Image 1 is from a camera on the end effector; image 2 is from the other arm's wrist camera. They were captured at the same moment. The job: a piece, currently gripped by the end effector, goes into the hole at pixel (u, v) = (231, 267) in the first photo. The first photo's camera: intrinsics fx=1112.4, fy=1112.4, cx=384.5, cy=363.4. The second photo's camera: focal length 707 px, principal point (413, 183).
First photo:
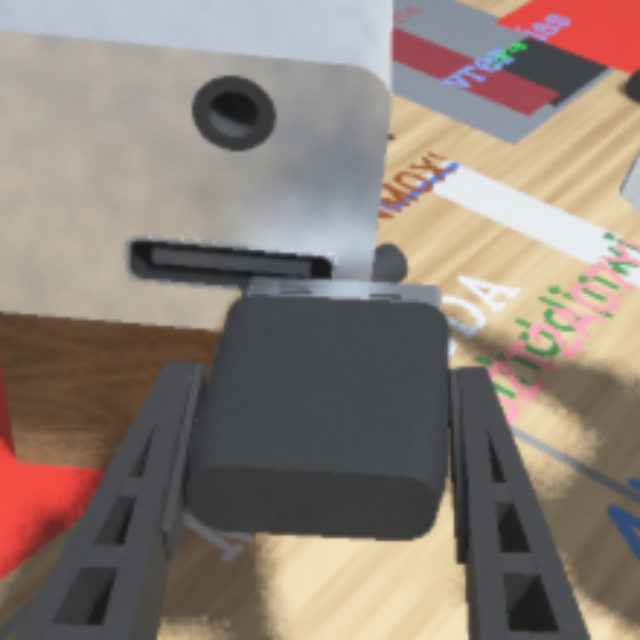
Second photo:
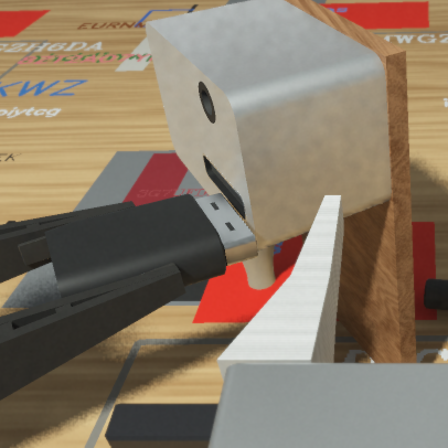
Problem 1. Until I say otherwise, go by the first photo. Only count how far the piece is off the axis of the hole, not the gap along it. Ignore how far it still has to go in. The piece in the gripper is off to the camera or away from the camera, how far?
Away from the camera, 0.8 mm.

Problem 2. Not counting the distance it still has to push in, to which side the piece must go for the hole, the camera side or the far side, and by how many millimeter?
To the camera side, 0.8 mm.

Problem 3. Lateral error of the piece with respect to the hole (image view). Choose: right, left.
Right

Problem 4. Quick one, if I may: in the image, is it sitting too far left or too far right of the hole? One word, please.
right

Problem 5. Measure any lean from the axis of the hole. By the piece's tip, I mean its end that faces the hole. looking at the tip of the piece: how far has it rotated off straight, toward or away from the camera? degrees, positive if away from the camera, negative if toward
+3°

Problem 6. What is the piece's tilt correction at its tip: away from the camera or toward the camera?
The tip needs 3° toward the camera.

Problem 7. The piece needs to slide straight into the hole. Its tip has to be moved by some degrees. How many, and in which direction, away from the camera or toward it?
3 degrees, toward the camera.

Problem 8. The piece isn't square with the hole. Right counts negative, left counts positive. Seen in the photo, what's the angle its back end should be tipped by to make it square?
-3°

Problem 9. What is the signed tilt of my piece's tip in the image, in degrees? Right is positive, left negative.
3°

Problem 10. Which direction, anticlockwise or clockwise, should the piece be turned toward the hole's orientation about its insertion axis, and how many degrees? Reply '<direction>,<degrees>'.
clockwise,5
